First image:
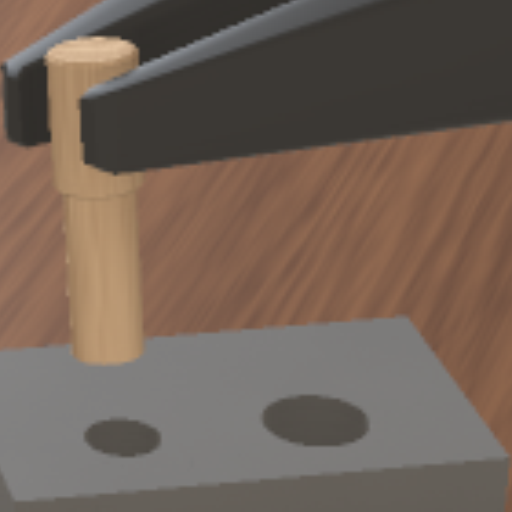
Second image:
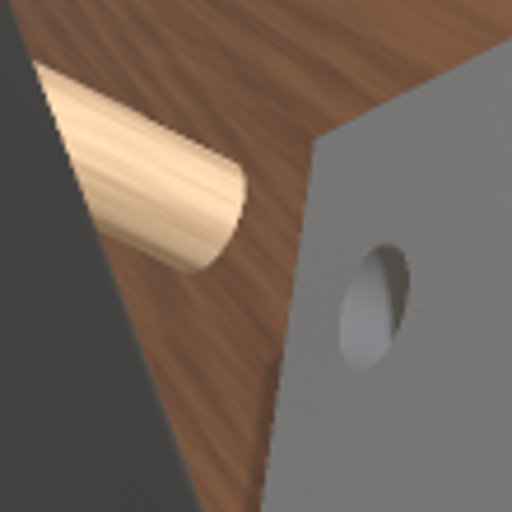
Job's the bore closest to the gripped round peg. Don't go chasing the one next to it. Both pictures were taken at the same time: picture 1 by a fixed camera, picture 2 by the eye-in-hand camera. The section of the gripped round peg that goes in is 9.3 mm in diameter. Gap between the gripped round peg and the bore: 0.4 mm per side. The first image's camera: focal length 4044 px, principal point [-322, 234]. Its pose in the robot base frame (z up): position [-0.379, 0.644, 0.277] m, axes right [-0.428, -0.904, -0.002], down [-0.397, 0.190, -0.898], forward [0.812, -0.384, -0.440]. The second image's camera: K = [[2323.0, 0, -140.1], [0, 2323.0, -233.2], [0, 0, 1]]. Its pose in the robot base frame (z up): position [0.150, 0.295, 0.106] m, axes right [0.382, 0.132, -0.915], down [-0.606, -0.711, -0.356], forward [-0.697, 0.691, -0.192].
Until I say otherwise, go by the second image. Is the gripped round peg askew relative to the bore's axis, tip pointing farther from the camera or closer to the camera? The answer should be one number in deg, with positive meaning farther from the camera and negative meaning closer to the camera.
+5.5

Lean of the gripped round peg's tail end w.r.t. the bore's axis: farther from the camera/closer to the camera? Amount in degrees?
5.5° closer

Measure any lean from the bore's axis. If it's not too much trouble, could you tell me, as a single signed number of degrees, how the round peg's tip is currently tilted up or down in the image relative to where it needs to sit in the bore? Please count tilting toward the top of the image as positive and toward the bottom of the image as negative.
-6.0°

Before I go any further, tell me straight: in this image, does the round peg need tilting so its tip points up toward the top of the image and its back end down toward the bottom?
Yes

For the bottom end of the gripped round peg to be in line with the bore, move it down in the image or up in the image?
down

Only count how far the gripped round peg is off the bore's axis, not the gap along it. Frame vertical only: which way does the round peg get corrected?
Toward the bottom

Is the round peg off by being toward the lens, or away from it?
Away from the lens, 2.9 mm.

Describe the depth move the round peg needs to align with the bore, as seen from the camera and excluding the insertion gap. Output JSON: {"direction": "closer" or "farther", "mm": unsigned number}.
{"direction": "closer", "mm": 2.9}

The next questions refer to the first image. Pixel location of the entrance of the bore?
[122, 437]

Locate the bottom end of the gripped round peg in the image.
[108, 351]

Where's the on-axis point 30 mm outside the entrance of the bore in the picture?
[133, 231]

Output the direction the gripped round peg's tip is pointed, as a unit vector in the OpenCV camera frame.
[0.09, 0.94, 0.33]

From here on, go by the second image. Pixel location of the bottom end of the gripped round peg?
[207, 216]

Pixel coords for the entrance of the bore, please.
[373, 306]

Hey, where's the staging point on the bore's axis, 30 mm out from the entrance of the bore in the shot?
[24, 182]

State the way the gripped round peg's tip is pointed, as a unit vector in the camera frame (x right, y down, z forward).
[0.85, 0.45, 0.27]

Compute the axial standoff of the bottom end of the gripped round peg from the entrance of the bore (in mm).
14.0

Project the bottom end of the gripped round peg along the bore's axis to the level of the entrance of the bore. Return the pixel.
[365, 273]

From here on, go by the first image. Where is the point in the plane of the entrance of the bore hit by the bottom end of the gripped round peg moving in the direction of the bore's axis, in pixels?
[103, 446]
